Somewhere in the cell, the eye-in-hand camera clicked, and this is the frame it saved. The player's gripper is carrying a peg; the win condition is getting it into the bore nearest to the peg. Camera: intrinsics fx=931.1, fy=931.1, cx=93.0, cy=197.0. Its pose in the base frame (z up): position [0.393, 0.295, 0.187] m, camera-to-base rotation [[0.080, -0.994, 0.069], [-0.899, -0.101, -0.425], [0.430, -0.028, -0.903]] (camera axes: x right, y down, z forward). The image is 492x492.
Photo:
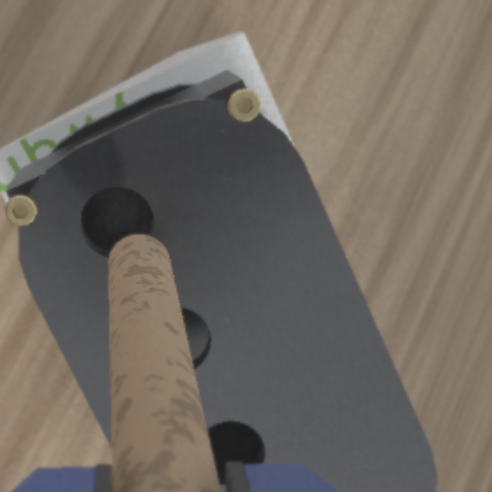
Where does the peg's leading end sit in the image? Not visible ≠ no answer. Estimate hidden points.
[138, 261]
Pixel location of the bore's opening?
[117, 222]
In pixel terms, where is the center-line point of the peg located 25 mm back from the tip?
[145, 316]
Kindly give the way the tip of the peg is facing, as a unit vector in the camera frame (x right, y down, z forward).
[0.01, -0.25, 0.97]
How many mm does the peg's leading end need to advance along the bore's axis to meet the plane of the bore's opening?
Hard to tell from nearly end-on: about 0 to 17 mm. A look from the side would settle it.
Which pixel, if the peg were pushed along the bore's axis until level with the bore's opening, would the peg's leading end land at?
[137, 249]
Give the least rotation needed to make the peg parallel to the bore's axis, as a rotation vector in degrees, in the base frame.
[-1, 2, -1]
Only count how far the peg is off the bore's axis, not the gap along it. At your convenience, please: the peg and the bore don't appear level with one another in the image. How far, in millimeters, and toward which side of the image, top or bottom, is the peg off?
Toward the bottom, 4.9 mm
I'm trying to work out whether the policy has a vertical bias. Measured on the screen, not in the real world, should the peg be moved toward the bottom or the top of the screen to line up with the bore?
Top
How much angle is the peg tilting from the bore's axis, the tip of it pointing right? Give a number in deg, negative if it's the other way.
-1
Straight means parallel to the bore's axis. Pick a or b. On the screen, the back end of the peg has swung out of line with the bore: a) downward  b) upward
a
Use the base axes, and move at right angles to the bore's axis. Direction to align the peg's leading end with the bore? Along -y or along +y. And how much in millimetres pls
+y, 4.3 mm
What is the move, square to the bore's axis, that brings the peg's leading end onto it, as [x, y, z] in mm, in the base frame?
[4.4, 4.3, -0.6]
